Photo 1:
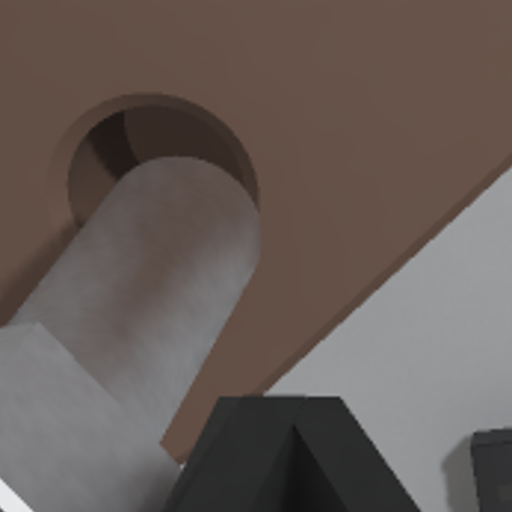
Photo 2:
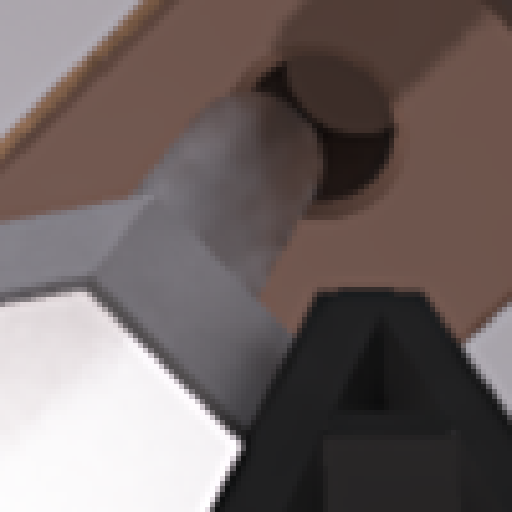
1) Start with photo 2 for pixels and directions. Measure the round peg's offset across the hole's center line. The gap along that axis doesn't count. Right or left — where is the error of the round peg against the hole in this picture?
Left
